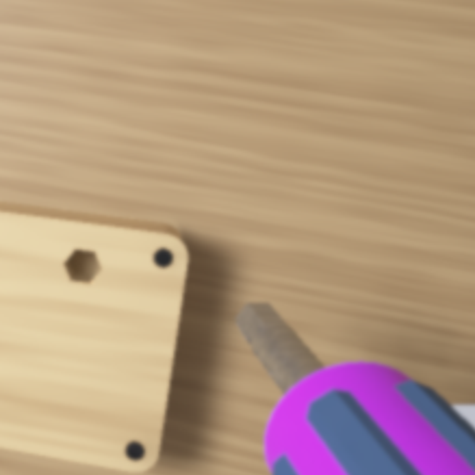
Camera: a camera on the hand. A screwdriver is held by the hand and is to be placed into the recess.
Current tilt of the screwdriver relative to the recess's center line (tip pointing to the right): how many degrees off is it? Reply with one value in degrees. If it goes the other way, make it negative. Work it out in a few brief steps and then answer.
Tip at (254, 317)
50 mm back along its center line: (373, 468)
If it were straight, that would be at (302, 400)
The difference has a component of 78.4 px to the right
At about 7.69 px/mm, that's 78.4 / 7.69 = 10.2 mm
Its tail end leans asin(10.2 / 50) = 12° that way, so its tip points to the left
Final answer: -12

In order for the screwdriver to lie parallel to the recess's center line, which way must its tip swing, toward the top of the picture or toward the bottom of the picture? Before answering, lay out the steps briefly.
Tip at (254, 317)
50 mm back along its center line: (373, 468)
If it were straight, that would be at (302, 400)
The difference has a component of 68.0 px toward the bottom of the picture
At about 6.91 px/mm, that's 68.0 / 6.91 = 9.8 mm
Its tail end leans asin(9.8 / 50) = 11° that way, so its tip points toward the top of the picture
Final answer: Down

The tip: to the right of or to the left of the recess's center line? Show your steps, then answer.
Tip at (254, 317), recess at (83, 266)
Gap along the axis ≈ 31.7 mm
Pushed straight in, it lands at (236, 285)
Its miss has a component of 153.8 px to the right
Scale that way ≈ 4.47 px/mm
Offset = 153.8 / 4.47 = 34.4 mm
Final answer: Right

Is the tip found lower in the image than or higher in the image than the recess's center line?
Lower

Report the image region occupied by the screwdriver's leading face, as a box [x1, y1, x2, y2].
[237, 303, 272, 332]

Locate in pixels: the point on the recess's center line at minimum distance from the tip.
(74, 294)
